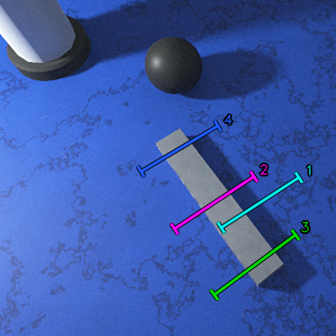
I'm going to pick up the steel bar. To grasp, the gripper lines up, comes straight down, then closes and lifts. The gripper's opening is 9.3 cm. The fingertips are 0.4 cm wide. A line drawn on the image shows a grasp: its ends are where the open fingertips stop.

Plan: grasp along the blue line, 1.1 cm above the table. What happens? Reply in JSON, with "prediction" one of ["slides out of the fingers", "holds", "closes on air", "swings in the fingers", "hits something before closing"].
{"prediction": "swings in the fingers"}
